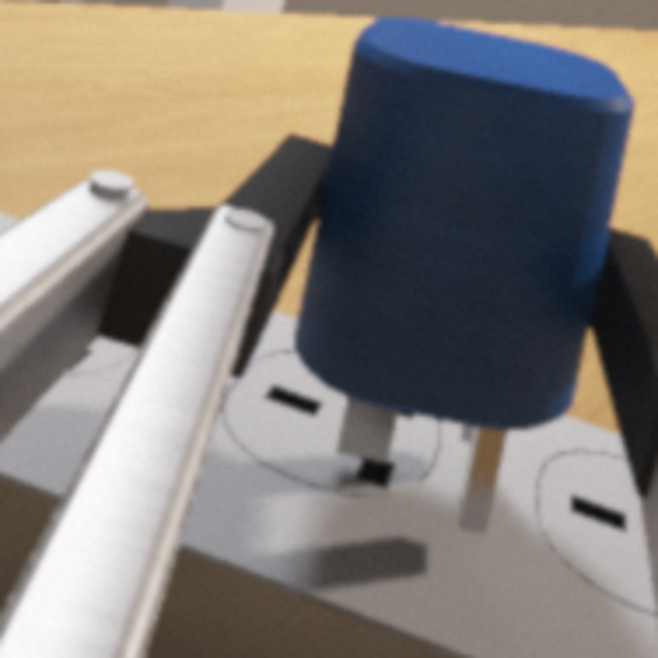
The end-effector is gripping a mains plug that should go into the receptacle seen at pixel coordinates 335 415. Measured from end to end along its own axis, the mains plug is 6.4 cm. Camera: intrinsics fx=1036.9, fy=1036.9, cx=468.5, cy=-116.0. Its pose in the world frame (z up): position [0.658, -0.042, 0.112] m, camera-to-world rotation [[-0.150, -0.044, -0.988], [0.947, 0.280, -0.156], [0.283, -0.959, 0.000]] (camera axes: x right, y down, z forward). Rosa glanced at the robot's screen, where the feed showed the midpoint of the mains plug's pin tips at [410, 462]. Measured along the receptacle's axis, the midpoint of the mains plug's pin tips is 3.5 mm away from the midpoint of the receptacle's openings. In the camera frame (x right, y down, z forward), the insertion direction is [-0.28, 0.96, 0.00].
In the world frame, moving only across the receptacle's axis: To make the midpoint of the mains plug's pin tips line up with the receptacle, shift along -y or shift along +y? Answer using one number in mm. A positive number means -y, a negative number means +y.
14.7
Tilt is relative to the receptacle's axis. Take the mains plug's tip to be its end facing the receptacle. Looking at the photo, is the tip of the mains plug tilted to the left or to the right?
To the right.
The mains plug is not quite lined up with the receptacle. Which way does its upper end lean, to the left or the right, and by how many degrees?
To the left, 4.7°
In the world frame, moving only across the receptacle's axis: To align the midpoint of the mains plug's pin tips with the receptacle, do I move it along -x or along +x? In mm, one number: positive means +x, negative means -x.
-11.2
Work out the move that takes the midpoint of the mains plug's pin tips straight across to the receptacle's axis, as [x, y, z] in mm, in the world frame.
[-11.2, -14.7, 0.0]
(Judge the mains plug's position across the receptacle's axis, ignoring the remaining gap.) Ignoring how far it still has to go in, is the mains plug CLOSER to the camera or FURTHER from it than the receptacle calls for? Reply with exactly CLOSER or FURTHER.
CLOSER
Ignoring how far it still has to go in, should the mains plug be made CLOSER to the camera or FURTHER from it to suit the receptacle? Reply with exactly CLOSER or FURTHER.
FURTHER
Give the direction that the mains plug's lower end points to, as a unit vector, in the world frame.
[-0.03, 0.08, -1.00]
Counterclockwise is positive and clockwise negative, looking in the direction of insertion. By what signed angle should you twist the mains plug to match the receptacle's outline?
-7.2°
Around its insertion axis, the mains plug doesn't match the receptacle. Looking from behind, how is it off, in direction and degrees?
Counter-clockwise by 7.2°
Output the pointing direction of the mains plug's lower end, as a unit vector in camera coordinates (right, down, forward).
[-0.20, 0.98, 0.02]
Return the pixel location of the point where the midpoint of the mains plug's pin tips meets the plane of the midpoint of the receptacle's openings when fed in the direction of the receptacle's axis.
[404, 484]
